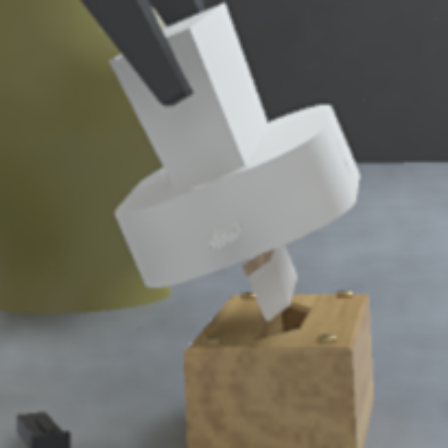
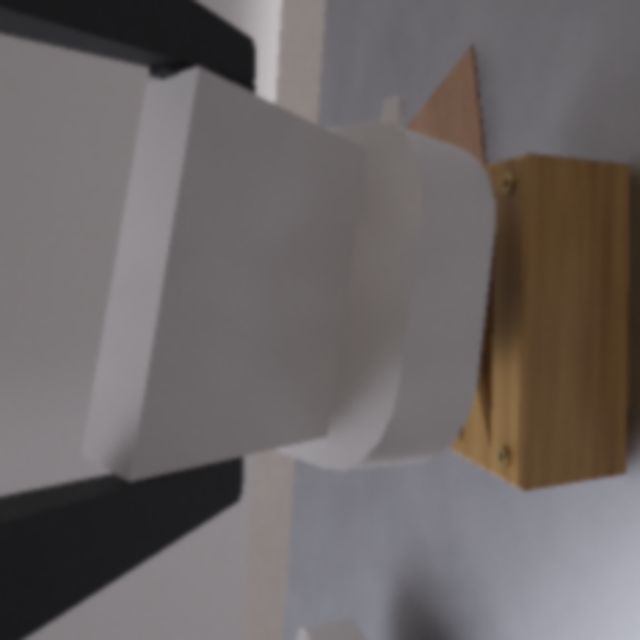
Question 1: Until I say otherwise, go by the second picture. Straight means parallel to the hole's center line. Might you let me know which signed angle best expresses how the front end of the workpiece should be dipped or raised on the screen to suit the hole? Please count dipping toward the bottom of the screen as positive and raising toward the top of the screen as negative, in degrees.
-5°
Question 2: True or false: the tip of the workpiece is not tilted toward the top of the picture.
True
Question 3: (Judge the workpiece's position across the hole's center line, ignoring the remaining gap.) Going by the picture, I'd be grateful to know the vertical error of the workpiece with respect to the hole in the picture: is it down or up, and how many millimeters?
Up, 3 mm
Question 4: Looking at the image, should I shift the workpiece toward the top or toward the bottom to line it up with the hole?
Shift it toward the bottom of the image.
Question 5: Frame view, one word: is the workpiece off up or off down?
up
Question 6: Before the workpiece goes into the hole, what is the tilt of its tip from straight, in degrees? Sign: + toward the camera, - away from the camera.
-20°
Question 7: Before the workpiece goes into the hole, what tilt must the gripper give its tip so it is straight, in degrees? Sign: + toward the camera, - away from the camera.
+20°
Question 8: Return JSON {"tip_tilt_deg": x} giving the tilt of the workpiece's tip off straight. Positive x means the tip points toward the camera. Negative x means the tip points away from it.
{"tip_tilt_deg": -20}
